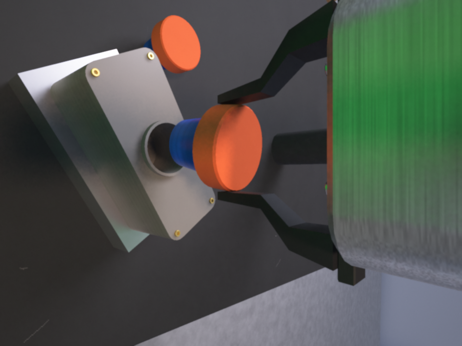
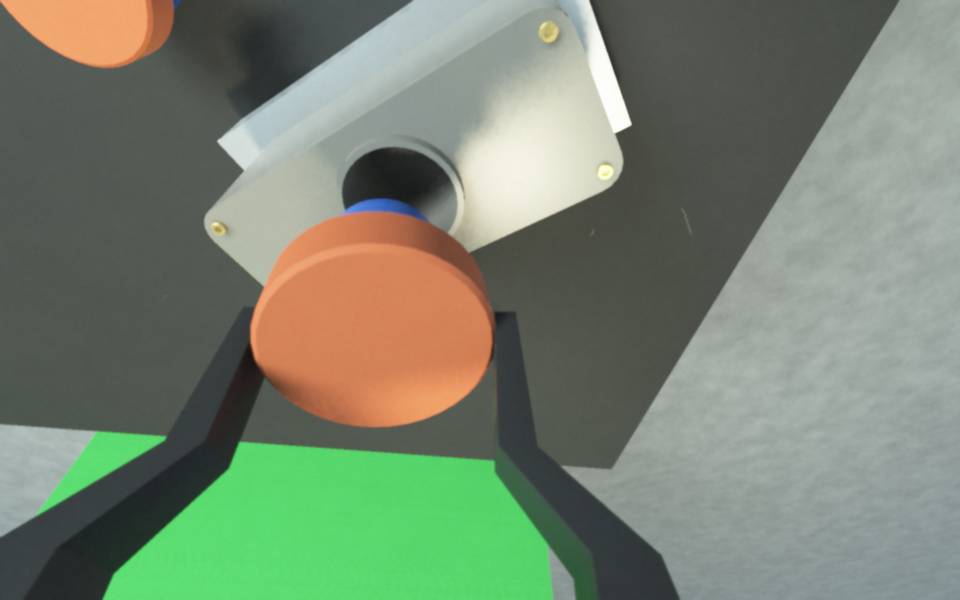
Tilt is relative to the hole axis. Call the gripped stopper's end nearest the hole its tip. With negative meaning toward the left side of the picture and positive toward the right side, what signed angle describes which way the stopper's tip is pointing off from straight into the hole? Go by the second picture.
-6°
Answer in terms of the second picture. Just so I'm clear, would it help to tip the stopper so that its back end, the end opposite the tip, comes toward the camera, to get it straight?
No
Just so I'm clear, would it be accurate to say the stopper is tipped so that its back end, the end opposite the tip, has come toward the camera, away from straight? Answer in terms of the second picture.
Yes
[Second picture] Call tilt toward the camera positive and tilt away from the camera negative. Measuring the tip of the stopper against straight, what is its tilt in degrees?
-7°
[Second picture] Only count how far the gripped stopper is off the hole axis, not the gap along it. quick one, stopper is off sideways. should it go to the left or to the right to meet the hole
to the right
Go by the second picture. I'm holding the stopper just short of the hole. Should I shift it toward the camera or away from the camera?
I should shift it toward the camera.
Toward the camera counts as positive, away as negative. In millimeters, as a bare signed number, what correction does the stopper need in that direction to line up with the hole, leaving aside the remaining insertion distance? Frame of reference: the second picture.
2.7
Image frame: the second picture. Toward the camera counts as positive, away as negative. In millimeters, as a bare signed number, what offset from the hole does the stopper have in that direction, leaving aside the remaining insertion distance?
-2.7
